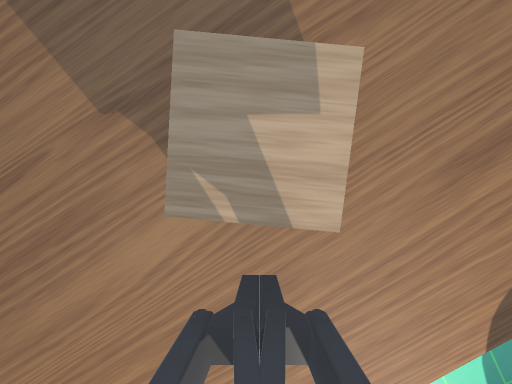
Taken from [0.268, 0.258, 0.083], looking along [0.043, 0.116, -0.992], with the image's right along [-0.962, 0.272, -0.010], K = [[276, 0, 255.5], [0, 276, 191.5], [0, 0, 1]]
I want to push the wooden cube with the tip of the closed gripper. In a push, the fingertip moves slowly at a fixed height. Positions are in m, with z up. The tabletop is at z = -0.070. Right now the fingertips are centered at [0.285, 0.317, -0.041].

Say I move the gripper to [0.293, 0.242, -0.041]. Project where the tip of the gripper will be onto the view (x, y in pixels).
[194, 138]

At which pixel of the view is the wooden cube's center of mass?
[259, 140]

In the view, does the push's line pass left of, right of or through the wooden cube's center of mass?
Left of it

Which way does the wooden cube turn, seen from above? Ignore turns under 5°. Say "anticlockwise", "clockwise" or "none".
clockwise

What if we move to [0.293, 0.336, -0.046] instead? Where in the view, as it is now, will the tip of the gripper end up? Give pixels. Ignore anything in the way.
[253, 324]
